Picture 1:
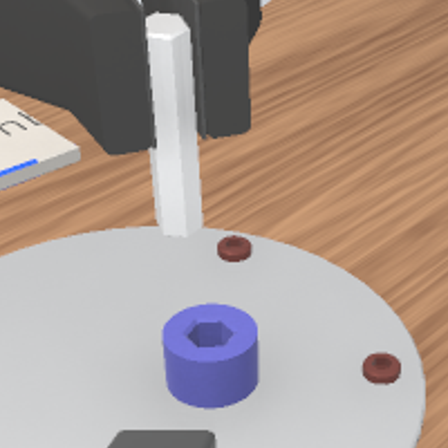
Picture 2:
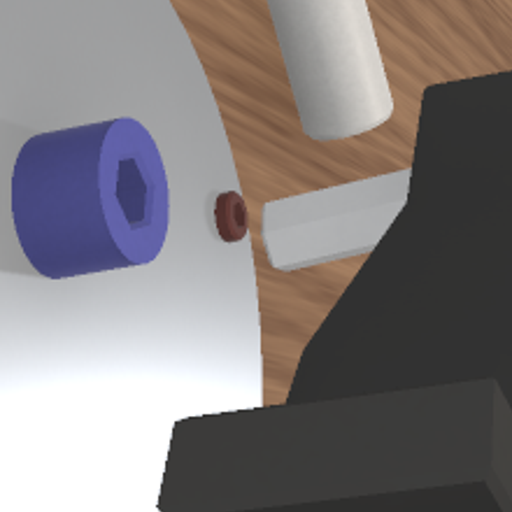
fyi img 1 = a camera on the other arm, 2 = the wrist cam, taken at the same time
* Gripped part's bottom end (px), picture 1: [179, 225]
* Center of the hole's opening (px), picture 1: [210, 331]
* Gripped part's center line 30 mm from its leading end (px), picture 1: [166, 64]
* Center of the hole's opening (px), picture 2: [135, 190]
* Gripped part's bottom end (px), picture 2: [271, 238]
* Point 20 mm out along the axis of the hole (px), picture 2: [309, 158]
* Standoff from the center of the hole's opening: 16 mm
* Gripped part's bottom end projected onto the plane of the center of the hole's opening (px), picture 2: [125, 263]
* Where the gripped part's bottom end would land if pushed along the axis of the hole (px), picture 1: [185, 305]
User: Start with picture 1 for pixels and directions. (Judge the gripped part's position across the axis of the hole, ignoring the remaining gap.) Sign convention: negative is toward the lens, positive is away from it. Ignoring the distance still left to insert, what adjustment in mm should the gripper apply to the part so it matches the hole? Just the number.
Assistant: -8
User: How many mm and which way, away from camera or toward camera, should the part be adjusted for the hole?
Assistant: 8 mm toward the camera.
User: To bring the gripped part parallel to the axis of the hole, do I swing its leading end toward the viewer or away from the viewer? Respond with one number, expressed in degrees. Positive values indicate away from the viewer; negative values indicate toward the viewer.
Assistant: -6
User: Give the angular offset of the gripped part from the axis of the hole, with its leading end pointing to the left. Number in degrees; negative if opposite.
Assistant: 0
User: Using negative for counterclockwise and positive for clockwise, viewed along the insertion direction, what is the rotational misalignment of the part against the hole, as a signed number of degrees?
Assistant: +14°
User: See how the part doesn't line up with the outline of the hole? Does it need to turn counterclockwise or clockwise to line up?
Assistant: counterclockwise
